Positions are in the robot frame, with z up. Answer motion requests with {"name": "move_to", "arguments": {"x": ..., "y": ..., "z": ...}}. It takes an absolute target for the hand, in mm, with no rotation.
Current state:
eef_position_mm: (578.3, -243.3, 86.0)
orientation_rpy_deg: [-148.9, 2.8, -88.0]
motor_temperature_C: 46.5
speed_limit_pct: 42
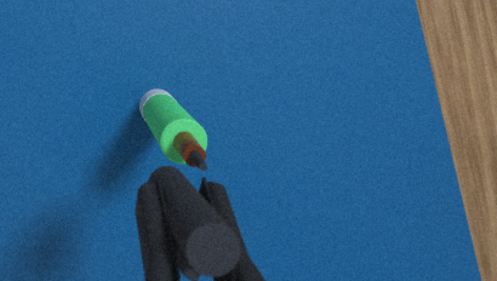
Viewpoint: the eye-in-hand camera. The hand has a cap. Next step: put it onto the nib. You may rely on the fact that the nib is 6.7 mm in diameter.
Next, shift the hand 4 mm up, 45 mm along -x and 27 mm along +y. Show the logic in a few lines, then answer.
Now at (578.3, -243.3, 86.0)
Move by (-45.0, 27.0, 4.0)
x: 578.3 - 45.0 = 533.3
y: -243.3 + 27.0 = -216.3
z: 86.0 + 4.0 = 90.0
=> {"name": "move_to", "arguments": {"x": 533.3, "y": -216.3, "z": 90.0}}
